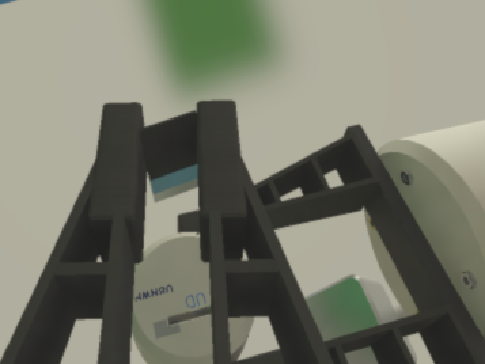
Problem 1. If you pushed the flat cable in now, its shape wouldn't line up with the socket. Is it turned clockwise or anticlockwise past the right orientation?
It's turned anticlockwise past it.
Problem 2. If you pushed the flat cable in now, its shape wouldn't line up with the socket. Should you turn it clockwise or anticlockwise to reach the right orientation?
Turn it clockwise.
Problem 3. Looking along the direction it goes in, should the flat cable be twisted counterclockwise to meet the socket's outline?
No.
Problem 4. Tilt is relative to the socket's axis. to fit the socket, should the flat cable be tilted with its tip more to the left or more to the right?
left
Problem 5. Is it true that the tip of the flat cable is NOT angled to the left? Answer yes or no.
yes
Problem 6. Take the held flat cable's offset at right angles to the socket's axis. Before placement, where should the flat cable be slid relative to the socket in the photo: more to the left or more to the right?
It should be slid more to the right.
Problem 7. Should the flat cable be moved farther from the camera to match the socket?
No
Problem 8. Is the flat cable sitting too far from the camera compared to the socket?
Yes
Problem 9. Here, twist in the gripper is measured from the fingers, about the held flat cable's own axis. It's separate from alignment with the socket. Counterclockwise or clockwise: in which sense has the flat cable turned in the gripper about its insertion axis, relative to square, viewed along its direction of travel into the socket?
Counterclockwise
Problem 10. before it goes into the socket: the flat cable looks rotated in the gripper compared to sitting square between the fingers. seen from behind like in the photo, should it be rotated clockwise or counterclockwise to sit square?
clockwise
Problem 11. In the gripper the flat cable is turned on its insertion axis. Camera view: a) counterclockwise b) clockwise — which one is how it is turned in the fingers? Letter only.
a
